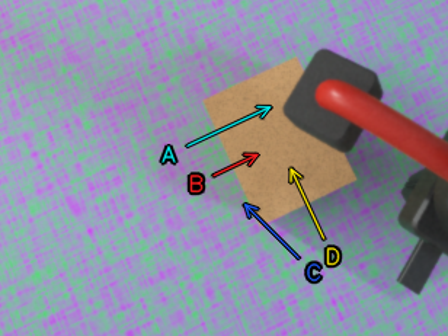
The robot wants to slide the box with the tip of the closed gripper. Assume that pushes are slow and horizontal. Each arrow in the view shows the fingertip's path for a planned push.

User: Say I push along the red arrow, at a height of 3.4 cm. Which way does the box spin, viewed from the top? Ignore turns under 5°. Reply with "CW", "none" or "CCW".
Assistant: none
